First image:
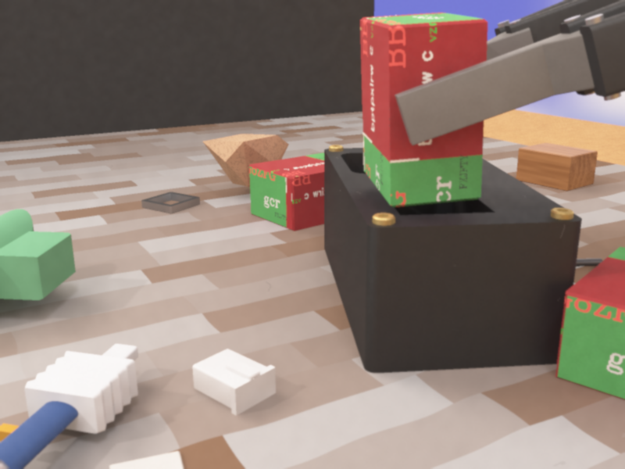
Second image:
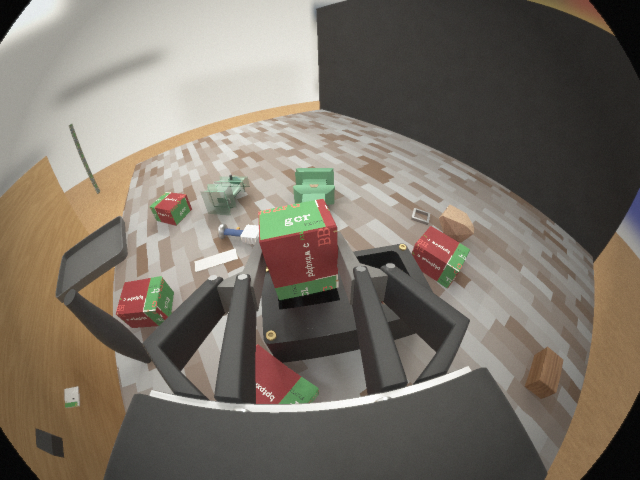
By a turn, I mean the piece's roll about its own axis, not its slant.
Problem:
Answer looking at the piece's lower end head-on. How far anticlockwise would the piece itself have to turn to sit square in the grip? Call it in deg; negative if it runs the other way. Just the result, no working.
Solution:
+7
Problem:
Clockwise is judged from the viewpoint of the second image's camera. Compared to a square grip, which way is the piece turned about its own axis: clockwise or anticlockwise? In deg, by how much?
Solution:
Anticlockwise, 7°
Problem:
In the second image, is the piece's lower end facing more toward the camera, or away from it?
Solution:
Away
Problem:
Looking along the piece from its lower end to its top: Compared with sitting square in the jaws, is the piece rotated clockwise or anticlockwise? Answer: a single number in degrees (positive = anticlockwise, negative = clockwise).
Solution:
-7
